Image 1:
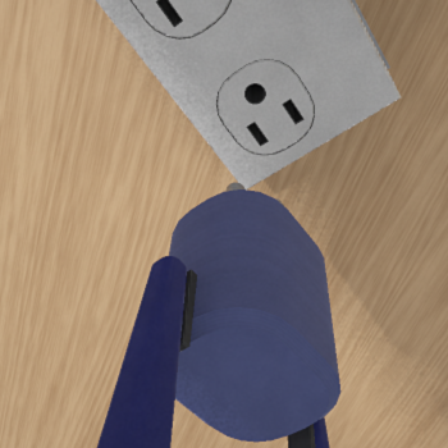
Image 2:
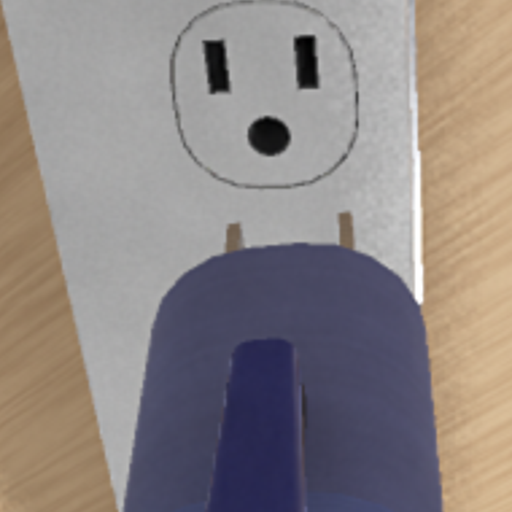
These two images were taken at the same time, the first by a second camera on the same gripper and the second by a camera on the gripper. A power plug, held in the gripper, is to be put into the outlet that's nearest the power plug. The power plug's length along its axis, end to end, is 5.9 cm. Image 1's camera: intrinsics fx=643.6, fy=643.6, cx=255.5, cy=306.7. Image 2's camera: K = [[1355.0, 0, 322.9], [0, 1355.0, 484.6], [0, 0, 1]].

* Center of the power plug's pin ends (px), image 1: [250, 206]
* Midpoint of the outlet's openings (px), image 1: [266, 109]
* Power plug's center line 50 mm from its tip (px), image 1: [248, 353]
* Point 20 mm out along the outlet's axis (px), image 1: [269, 141]
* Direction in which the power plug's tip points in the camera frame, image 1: [0.00, -0.67, 0.74]
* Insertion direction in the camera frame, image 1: [-0.04, -0.66, 0.75]
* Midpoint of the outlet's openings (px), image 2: [265, 98]
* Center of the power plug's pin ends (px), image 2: [298, 277]
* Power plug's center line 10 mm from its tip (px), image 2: [297, 326]
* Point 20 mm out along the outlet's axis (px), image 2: [254, 167]
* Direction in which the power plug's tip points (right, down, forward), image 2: [0.00, -0.67, 0.74]
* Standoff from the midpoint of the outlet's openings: 46.5 mm
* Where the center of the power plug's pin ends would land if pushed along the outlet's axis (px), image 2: [315, 97]
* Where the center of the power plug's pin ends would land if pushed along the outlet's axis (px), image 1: [245, 122]
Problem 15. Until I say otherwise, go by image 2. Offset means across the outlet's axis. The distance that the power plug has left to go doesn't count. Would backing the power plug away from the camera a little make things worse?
No
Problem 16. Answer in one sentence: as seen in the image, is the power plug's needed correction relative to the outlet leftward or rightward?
Its needed correction is leftward.
